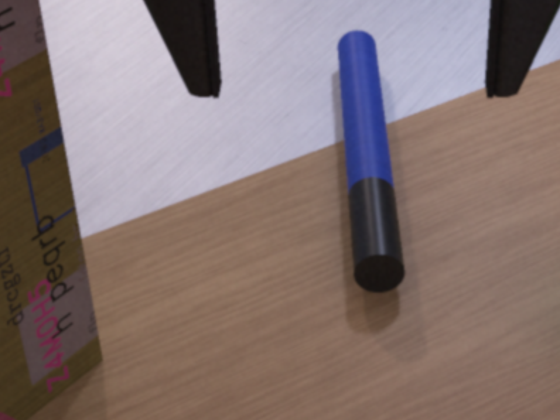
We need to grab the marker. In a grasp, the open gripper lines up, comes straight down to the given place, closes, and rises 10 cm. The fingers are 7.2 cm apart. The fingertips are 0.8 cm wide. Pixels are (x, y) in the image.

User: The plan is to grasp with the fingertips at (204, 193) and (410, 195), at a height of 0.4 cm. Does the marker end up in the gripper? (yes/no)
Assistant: yes
